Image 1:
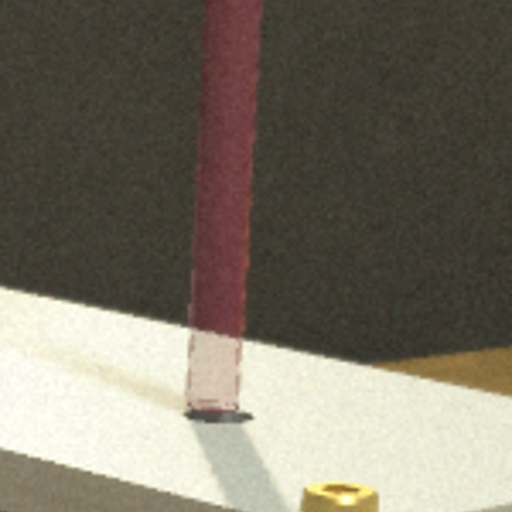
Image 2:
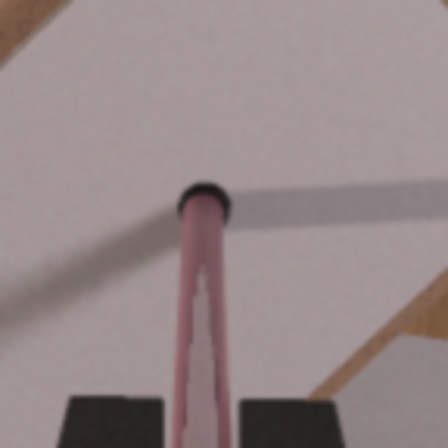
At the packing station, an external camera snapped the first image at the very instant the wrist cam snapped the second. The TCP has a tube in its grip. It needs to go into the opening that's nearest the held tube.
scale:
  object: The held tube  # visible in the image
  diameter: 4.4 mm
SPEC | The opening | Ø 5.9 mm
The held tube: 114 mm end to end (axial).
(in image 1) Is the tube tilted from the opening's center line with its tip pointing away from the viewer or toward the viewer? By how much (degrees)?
away, 0.1 degrees
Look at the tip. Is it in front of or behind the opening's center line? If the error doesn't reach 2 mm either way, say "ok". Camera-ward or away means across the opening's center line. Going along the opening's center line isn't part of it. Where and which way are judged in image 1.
ok
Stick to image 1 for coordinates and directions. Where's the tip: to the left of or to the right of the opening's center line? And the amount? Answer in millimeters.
left, 0.5 mm
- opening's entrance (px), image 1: (218, 416)
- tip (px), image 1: (212, 406)
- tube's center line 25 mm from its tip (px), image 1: (228, 96)
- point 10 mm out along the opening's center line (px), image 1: (224, 294)
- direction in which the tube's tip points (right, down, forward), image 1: [-0.03, 0.95, 0.31]
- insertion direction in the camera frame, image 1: [-0.03, 0.95, 0.31]
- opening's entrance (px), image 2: (204, 208)
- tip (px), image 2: (202, 214)
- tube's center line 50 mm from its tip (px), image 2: (201, 353)
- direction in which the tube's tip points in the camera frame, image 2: [0.03, -0.06, 1.00]
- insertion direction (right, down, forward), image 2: [0.03, -0.06, 1.00]
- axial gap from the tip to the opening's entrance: 0.7 mm
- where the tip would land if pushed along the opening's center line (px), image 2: (202, 213)
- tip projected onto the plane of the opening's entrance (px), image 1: (211, 415)
